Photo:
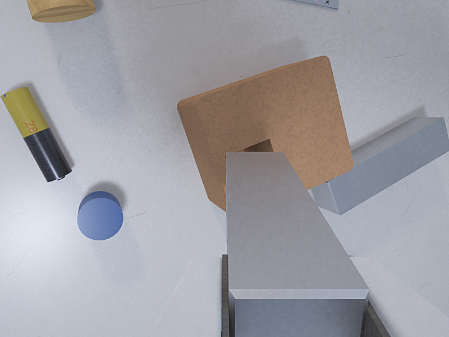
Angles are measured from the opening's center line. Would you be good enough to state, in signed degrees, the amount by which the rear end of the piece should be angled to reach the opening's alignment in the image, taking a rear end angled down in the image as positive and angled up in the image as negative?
-14.9°
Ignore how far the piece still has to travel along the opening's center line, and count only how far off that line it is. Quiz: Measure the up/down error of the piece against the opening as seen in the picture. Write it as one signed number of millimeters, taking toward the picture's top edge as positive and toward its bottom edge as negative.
-3.6 mm
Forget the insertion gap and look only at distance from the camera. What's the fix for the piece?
Move it away from the camera.
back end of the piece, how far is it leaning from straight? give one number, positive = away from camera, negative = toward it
-15.4°
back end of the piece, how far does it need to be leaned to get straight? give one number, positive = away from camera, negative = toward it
+15.4°
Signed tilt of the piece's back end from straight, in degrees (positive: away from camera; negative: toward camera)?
-15.4°
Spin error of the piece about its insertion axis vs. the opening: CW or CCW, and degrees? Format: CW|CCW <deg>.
CW 17.2
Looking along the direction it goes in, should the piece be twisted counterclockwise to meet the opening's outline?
Yes.
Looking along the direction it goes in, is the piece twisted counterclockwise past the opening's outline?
No.
